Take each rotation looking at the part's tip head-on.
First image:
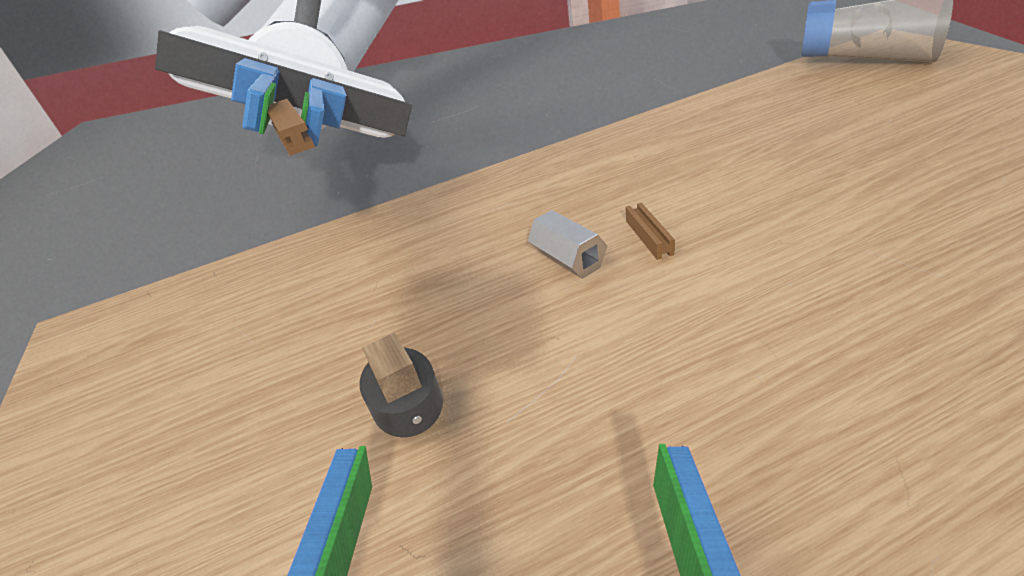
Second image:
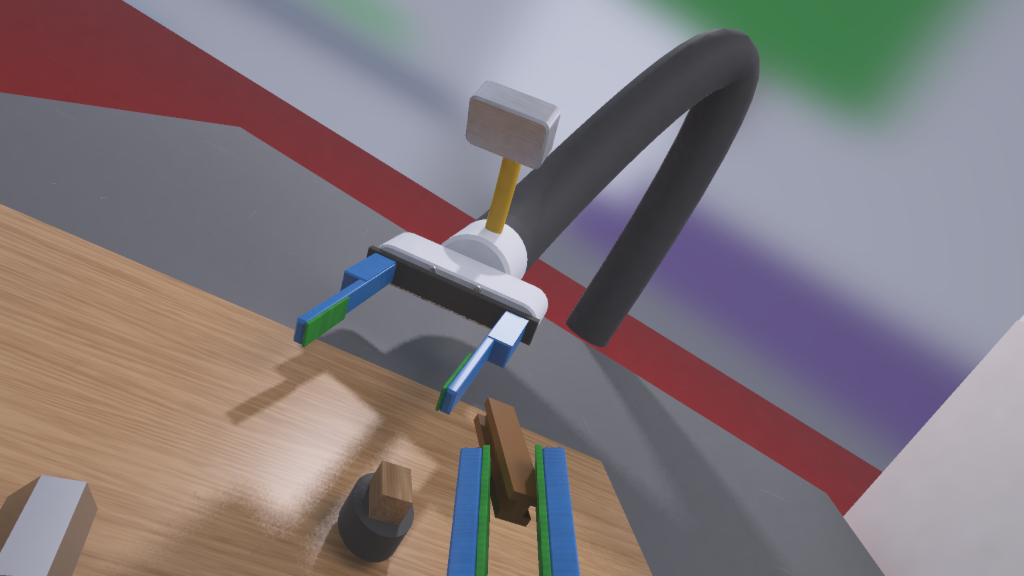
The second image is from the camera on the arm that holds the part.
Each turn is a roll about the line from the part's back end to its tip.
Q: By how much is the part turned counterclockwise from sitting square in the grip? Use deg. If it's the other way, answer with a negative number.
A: 32

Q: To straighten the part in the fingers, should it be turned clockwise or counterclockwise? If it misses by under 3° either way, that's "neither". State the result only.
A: clockwise
